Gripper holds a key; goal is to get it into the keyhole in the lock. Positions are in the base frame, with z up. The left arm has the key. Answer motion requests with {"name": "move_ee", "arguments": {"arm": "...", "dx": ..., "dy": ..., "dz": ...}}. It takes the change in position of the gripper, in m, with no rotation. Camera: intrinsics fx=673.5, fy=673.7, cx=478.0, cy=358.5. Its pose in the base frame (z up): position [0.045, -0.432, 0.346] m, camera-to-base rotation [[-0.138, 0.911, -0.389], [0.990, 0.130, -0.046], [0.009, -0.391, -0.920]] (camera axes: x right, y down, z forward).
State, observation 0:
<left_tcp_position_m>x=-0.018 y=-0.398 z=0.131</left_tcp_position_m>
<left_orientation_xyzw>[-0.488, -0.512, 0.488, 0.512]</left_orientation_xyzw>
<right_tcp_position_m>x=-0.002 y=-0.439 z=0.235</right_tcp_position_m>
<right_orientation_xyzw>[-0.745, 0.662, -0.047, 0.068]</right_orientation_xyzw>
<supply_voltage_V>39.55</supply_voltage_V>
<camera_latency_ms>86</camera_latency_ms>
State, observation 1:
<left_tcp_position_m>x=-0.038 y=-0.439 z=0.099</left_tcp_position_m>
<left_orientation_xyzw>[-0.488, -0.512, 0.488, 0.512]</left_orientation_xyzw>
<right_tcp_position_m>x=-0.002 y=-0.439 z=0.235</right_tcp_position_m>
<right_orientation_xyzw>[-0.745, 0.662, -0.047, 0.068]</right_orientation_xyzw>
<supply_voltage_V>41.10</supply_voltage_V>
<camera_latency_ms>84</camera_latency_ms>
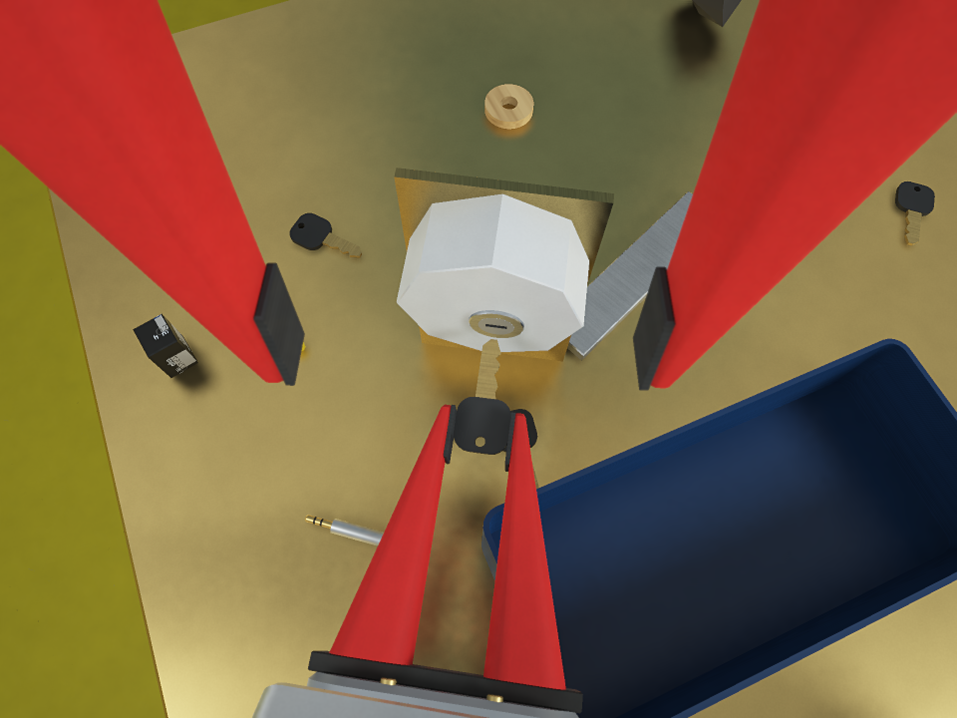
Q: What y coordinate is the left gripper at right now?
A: -0.439 m
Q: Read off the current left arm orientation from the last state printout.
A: [-0.488, -0.512, 0.488, 0.512]
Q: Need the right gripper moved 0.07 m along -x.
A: {"name": "move_ee", "arguments": {"arm": "right", "dx": -0.070, "dy": 0.000, "dz": 0.000}}
